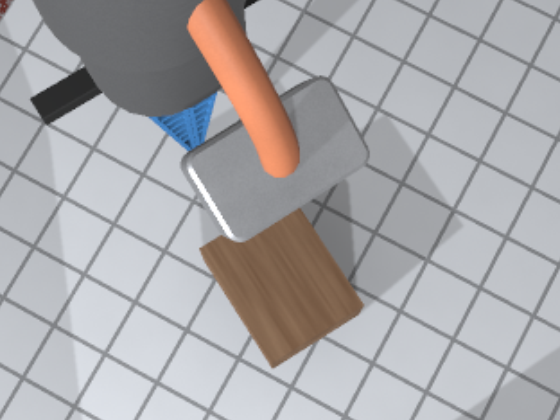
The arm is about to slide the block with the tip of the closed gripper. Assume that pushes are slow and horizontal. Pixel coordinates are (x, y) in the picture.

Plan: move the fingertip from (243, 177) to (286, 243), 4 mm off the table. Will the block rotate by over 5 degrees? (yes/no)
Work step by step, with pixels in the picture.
In the picture, it goes mostly down.
The center of mass is at (281, 282).
The push's line passes right of the center of mass.
Pushing down, right of the center of mass, turns it clockwise.
Answer: yes
